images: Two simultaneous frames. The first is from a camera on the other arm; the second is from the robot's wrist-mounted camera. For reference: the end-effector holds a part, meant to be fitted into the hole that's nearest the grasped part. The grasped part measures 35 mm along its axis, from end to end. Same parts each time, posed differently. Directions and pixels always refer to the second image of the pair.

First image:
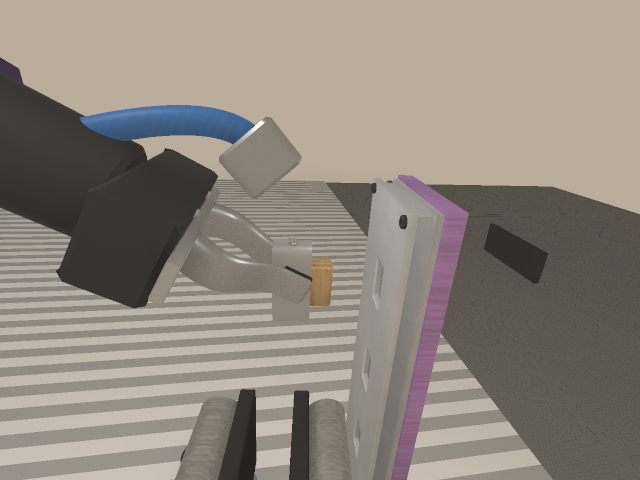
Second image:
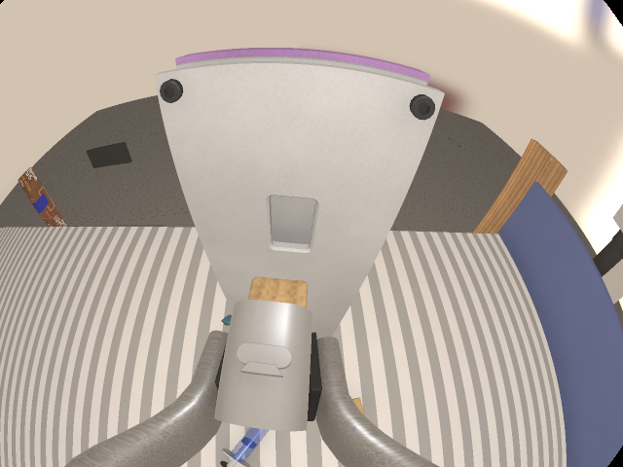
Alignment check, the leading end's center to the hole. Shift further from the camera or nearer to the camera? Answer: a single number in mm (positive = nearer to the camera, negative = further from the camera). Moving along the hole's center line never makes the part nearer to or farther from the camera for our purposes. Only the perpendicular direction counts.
0
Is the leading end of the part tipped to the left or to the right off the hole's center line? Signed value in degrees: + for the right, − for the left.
0
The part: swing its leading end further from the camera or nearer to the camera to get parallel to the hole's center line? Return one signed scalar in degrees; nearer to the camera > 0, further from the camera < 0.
0
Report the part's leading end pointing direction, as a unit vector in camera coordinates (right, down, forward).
[0.06, -0.76, 0.65]

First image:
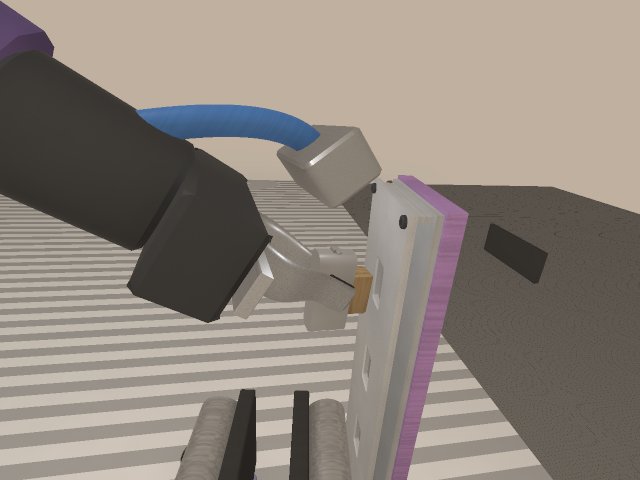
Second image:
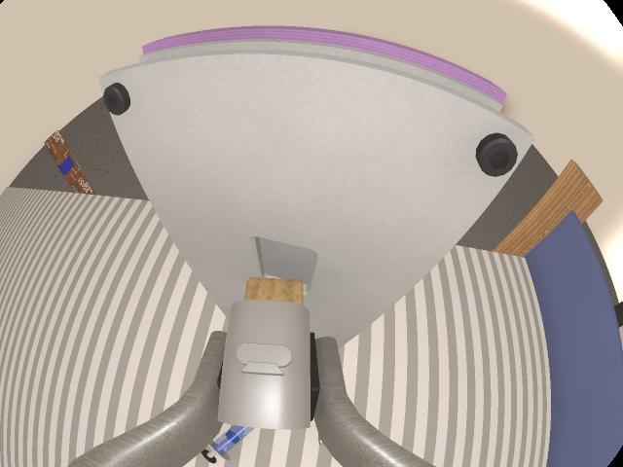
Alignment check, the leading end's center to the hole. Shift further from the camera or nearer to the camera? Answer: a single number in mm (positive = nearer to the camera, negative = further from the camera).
5
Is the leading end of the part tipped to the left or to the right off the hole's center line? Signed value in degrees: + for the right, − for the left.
-12
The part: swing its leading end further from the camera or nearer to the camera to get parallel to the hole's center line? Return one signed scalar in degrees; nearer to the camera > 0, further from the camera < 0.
7
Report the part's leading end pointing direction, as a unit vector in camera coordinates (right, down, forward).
[0.00, -0.76, 0.65]
